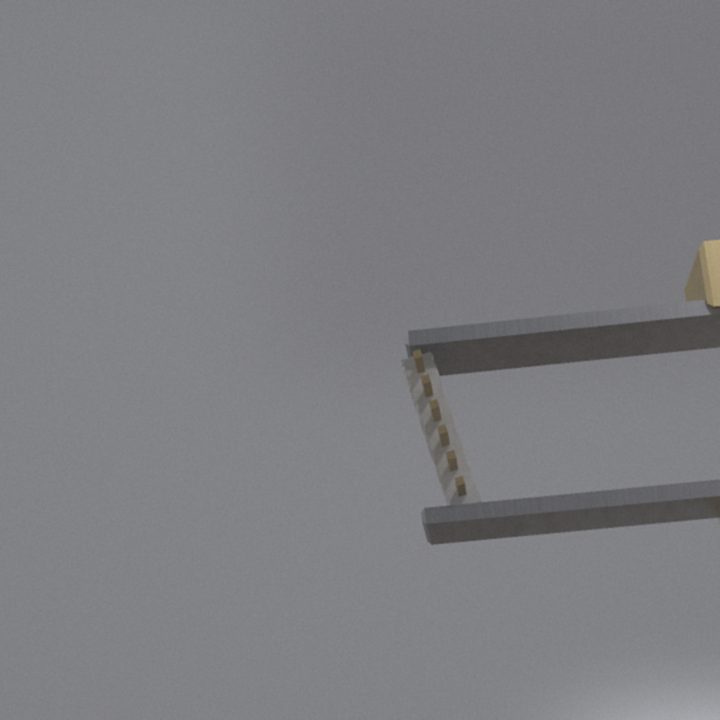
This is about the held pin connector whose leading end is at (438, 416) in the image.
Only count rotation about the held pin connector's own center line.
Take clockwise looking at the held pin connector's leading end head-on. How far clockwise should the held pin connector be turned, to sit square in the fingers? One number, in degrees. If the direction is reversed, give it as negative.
12
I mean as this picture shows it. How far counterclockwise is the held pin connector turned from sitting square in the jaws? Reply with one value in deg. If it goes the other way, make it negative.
12
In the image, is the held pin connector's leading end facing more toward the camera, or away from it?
toward
